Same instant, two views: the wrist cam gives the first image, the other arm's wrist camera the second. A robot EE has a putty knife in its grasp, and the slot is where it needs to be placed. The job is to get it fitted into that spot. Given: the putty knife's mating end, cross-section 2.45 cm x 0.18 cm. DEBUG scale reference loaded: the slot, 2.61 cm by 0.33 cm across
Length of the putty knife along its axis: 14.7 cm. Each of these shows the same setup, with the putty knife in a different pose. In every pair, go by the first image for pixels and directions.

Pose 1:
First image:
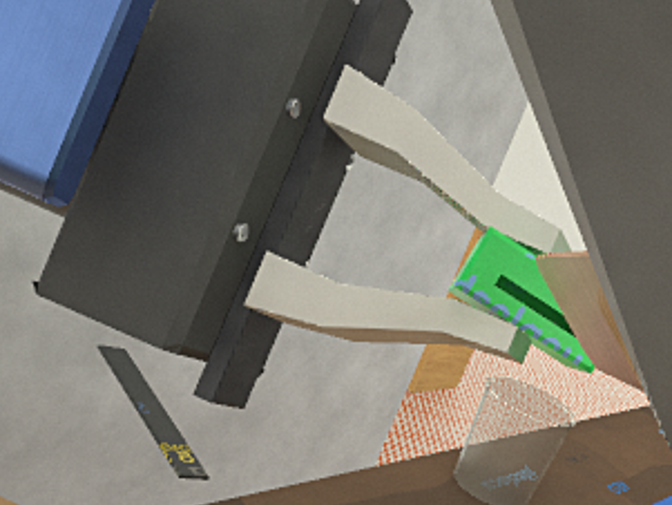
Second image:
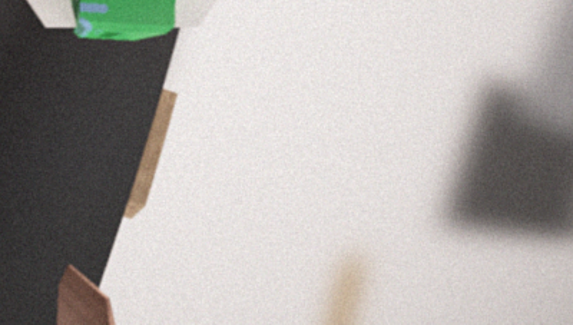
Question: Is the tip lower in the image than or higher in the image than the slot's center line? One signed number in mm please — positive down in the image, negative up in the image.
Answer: 1.1

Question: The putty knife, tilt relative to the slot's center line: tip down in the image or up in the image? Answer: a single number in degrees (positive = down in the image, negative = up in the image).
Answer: -2.9

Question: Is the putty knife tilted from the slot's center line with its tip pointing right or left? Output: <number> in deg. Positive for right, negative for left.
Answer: -1.2

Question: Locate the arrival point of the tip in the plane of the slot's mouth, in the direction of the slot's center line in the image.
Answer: (529, 312)

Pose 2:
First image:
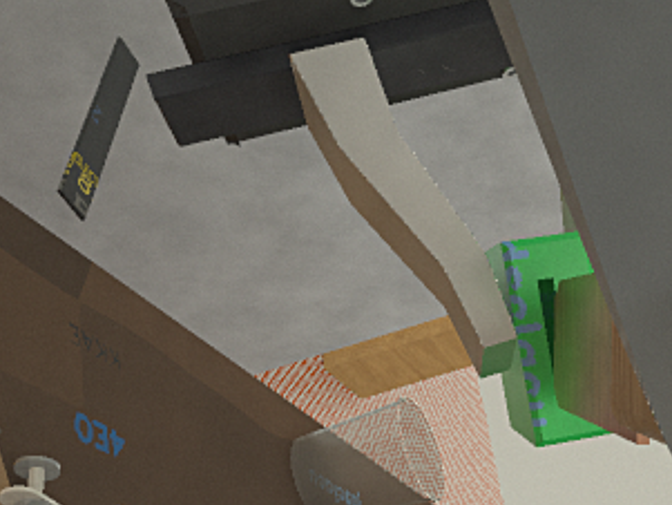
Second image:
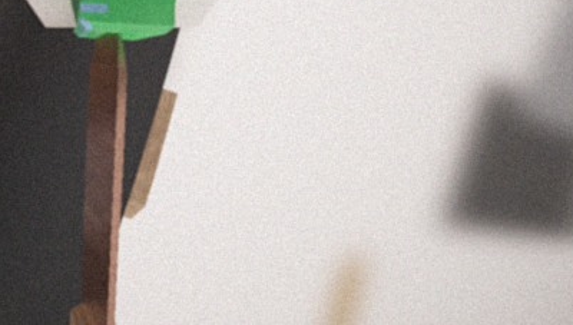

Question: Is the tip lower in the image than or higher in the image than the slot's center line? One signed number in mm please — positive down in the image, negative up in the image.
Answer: 0.0

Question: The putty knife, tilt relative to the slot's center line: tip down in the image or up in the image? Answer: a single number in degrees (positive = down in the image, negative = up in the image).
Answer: 0.0

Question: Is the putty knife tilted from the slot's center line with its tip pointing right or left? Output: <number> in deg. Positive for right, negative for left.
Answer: 0.0

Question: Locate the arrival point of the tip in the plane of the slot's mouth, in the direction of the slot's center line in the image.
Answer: (556, 343)

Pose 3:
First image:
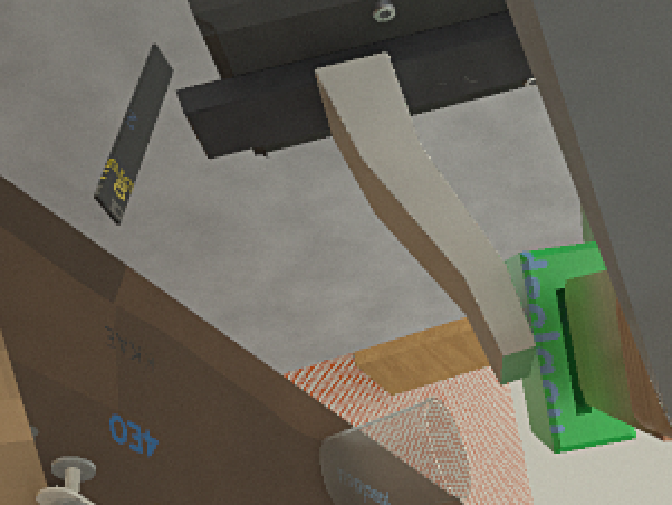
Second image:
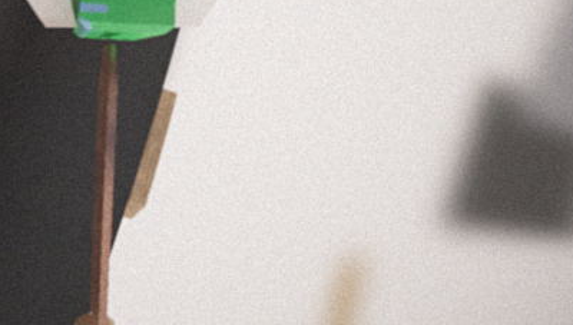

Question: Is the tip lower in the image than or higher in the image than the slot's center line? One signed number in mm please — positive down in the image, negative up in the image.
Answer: -2.2

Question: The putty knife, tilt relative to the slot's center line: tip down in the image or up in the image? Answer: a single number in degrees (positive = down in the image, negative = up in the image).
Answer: 0.0

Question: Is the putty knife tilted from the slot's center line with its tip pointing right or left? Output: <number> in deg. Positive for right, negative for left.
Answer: 0.0

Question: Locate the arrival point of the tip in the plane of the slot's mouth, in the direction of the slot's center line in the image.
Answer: (572, 341)

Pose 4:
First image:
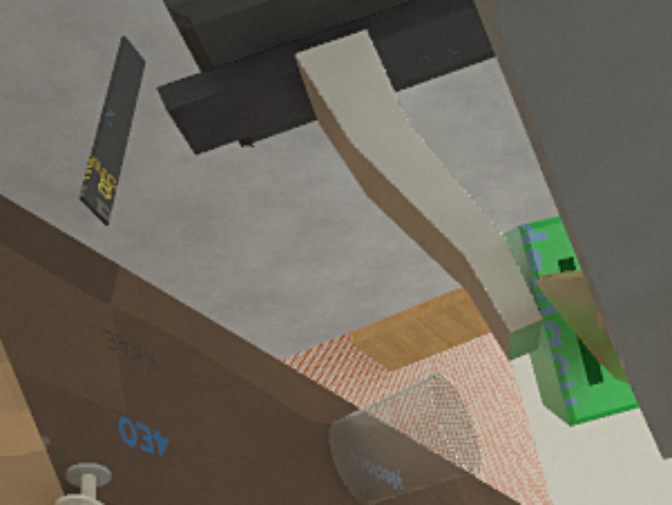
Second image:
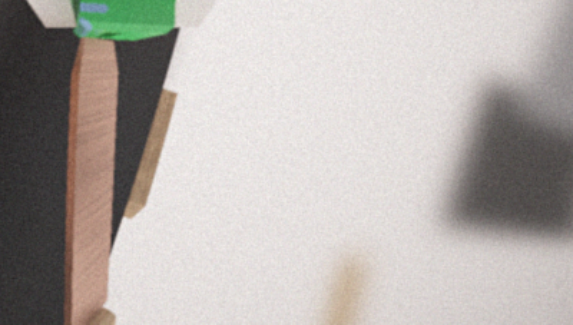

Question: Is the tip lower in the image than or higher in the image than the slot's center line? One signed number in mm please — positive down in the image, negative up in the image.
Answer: 0.8

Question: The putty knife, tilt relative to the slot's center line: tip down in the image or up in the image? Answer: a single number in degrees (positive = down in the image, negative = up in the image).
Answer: 0.0

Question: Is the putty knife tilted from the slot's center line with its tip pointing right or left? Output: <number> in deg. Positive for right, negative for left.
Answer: 0.0

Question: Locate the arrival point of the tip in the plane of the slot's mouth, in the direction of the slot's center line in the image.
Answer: (572, 326)

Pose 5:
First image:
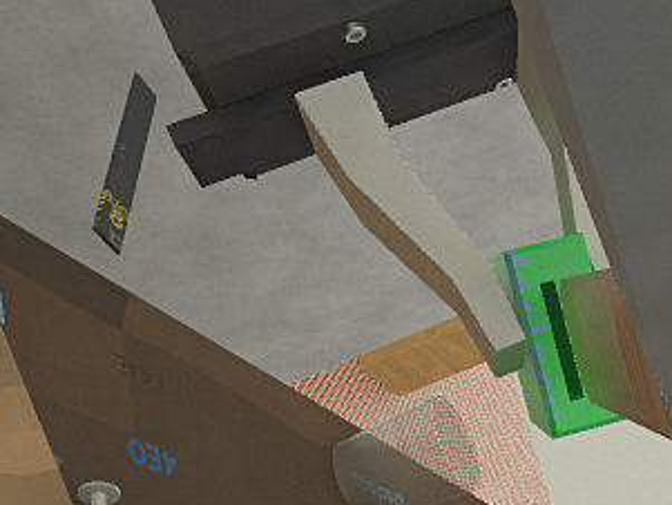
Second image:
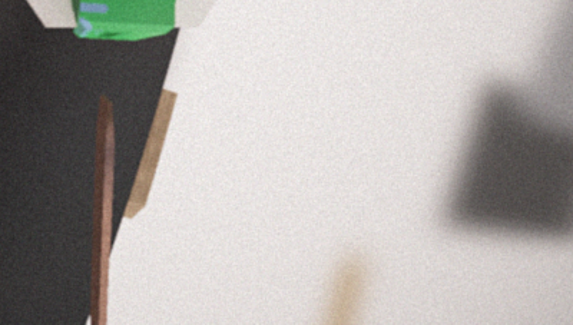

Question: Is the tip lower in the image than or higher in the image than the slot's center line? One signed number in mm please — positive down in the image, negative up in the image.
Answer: -0.6

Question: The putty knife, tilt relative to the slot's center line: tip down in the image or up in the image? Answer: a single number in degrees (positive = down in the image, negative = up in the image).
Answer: -0.1

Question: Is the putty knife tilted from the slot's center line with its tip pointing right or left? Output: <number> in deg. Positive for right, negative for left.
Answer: -0.2

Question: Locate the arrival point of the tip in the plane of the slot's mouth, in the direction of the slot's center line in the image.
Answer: (562, 338)
